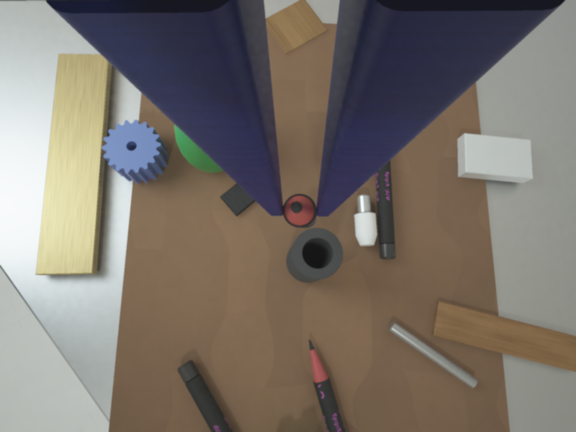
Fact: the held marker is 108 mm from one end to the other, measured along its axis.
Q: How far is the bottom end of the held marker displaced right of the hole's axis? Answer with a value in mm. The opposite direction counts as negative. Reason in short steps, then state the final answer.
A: Leading end at [305, 217], hole at [317, 253]
Gap along the axis ≈ 20.6 mm
Pushed straight in, it lands at [301, 224]
Its miss has a component of 15.4 px left
Scale that way ≈ 1.72 px/mm
Offset = 15.4 / 1.72 = 9.0 mm
Answer: -9.0

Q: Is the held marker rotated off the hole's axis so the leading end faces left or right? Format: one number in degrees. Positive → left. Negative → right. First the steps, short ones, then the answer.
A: Leading end at [305, 217]
50 mm back along its center line: [302, 214]
If it were straight, that would be at [320, 192]
The difference has a component of 17.1 px left
At about 2.46 px/mm, that's 17.1 / 2.46 = 7.0 mm
Its back end leans asin(7.0 / 50) = 8° that way, so its leading end points right
Answer: -8

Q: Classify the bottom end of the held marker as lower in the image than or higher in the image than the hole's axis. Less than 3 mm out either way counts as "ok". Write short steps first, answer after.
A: Leading end at [305, 217], hole at [317, 253]
Gap along the axis ≈ 20.6 mm
Pushed straight in, it lands at [301, 224]
Its miss has a component of 28.1 px up in the image
Scale that way ≈ 1.72 px/mm
Offset = 28.1 / 1.72 = 16.3 mm
Answer: higher

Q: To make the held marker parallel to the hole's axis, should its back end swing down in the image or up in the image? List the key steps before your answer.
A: Leading end at [305, 217]
50 mm back along its center line: [302, 214]
If it were straight, that would be at [320, 192]
The difference has a component of 21.0 px down in the image
At about 2.4 px/mm, that's 21.0 / 2.4 = 8.8 mm
Its back end leans asin(8.8 / 50) = 10° that way, so its leading end points up in the image
Answer: up

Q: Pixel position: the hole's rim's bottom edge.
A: [317, 268]

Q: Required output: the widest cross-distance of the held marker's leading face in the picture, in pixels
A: 17

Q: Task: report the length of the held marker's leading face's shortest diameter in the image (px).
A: 17

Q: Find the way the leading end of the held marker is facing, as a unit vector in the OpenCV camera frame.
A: [0.07, 0.03, 1.00]

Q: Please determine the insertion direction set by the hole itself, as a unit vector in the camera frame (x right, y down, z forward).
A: [-0.07, 0.21, 0.98]

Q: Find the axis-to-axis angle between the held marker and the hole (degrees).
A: 13
